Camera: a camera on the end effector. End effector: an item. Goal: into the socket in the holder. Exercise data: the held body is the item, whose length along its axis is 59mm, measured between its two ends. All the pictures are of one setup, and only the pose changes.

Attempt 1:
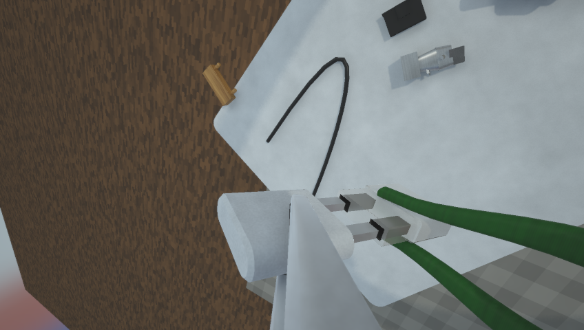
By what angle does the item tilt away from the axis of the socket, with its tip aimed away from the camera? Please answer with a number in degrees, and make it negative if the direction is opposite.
0
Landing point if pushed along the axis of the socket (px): (358, 215)
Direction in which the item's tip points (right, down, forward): [0.87, 0.00, 0.50]
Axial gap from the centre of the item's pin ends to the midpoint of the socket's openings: 1.6 mm

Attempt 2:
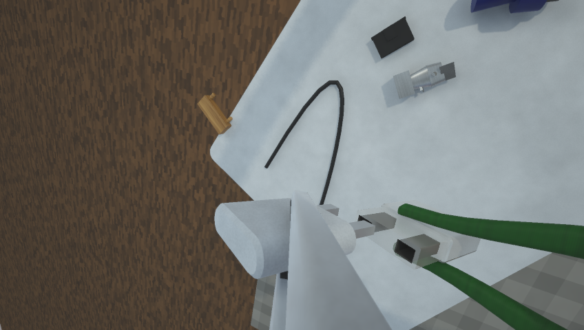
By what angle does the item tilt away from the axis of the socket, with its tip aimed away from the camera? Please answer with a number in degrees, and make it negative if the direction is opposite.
3
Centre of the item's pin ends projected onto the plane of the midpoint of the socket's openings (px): (357, 216)
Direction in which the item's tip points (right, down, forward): [0.82, 0.01, 0.57]
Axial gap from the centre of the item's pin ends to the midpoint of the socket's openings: 4.1 mm

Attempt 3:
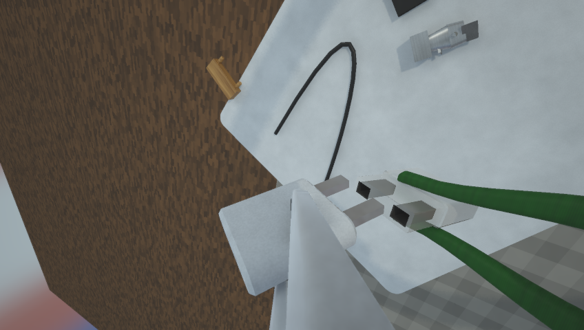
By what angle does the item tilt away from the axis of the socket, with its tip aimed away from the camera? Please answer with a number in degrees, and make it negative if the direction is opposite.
-10
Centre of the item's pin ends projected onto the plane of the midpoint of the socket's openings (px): (374, 190)
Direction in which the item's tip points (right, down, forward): [0.89, -0.31, 0.34]
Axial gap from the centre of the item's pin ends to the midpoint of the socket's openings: 8.2 mm
